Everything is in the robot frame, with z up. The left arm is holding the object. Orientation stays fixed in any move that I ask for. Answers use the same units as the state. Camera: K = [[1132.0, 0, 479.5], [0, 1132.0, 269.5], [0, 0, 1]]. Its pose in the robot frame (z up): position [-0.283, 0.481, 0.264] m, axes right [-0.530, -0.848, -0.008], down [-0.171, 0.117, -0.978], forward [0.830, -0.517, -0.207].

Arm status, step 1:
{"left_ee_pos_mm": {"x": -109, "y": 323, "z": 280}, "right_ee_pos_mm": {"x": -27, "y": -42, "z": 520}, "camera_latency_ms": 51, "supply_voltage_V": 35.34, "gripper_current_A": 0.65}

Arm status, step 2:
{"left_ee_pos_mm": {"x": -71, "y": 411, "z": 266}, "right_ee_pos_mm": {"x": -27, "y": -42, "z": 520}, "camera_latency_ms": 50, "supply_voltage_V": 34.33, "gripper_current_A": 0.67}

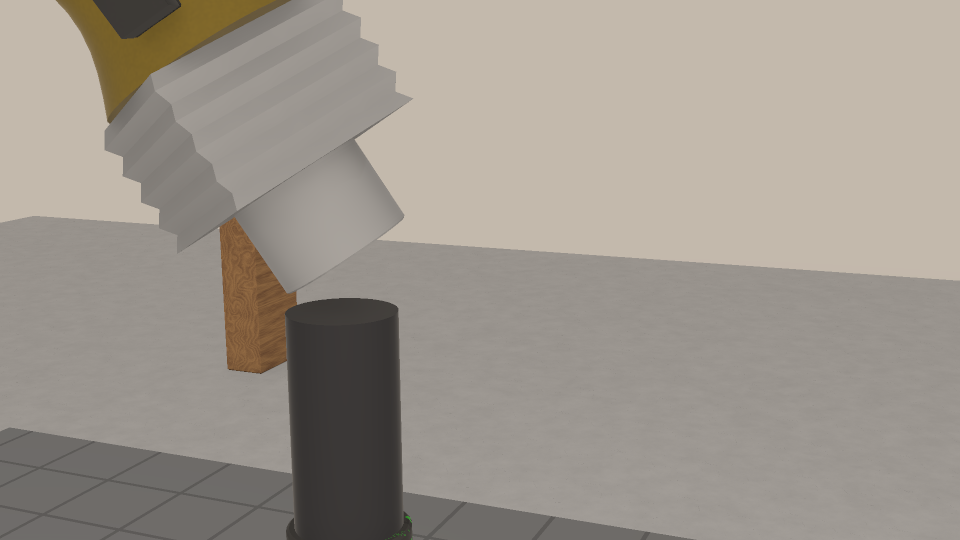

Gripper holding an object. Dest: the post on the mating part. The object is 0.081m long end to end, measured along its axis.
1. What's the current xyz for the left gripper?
{"x": -71, "y": 411, "z": 266}
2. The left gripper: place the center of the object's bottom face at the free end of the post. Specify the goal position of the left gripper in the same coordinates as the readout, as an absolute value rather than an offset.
{"x": -76, "y": 414, "z": 256}
